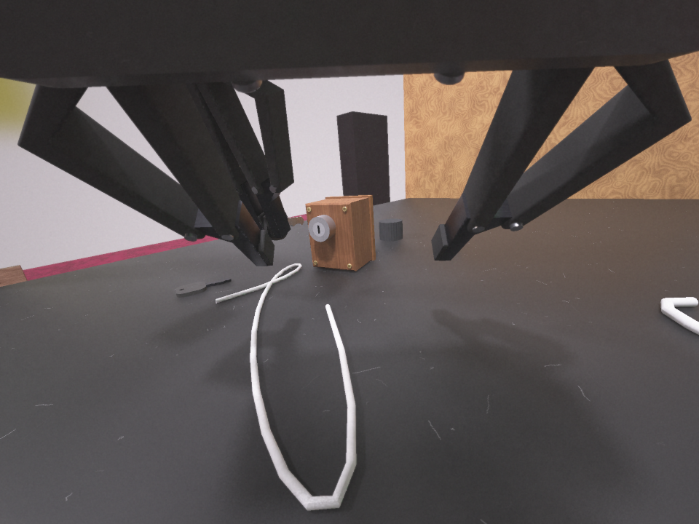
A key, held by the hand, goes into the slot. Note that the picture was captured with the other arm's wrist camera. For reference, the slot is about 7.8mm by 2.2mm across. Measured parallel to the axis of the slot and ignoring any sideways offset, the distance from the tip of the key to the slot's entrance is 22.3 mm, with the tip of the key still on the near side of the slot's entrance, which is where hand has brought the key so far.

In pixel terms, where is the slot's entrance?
(318, 229)

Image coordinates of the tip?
(303, 220)

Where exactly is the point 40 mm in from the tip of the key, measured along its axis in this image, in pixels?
(270, 225)

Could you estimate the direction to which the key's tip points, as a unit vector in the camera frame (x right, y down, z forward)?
[0.45, -0.21, 0.87]

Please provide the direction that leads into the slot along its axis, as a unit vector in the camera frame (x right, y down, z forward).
[0.46, -0.31, 0.83]

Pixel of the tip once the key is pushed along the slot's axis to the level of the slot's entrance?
(317, 216)

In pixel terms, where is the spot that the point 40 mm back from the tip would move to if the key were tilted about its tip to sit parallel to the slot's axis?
(270, 230)

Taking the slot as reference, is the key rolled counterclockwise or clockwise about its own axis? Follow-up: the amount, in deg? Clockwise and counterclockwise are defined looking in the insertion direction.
Unclear from this view: somewhere between 6° clockwise and 31° counterclockwise. A closer look or another angle would help.

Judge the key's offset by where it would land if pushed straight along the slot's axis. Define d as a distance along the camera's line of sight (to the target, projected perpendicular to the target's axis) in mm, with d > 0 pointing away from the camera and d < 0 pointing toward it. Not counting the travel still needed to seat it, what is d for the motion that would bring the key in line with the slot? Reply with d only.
4

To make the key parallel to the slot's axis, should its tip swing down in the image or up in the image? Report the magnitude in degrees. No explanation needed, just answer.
up, 6°

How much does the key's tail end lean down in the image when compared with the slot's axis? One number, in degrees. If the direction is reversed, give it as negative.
-6

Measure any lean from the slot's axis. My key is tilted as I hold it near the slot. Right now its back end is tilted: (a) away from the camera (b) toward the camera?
b

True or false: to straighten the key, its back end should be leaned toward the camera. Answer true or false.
false
